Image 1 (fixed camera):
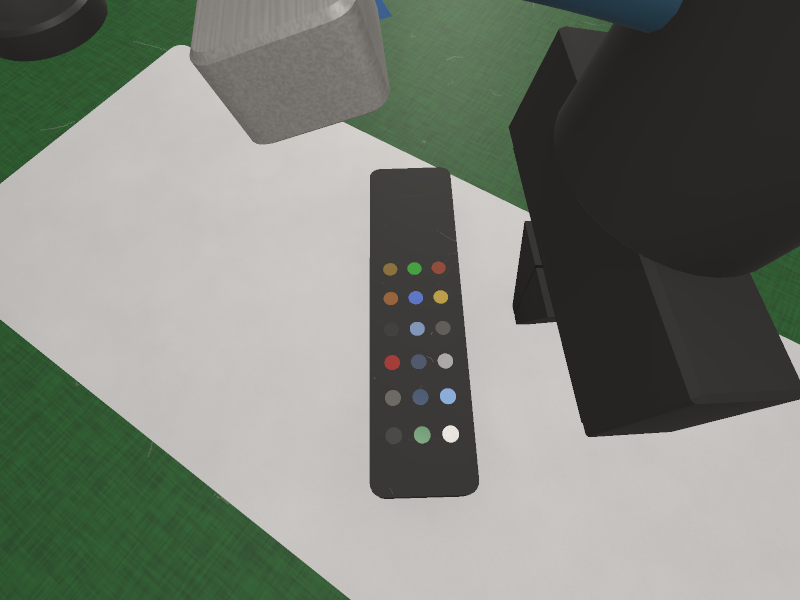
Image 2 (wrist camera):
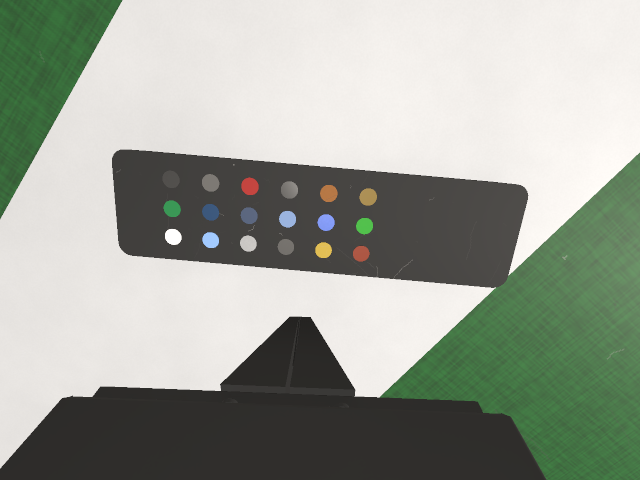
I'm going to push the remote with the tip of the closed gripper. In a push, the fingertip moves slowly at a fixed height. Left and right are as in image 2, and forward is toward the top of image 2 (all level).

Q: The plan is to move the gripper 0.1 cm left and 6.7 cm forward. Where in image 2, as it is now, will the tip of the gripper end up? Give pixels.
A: [294, 178]

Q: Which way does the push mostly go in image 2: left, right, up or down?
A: up

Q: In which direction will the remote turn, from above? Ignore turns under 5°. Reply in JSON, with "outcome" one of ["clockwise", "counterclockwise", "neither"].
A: {"outcome": "clockwise"}

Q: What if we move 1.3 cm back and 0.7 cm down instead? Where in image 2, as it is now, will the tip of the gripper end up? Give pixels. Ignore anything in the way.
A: [301, 336]

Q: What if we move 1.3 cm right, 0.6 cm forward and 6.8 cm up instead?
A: [330, 433]

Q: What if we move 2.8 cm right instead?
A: [359, 321]

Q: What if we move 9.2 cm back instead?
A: [303, 469]
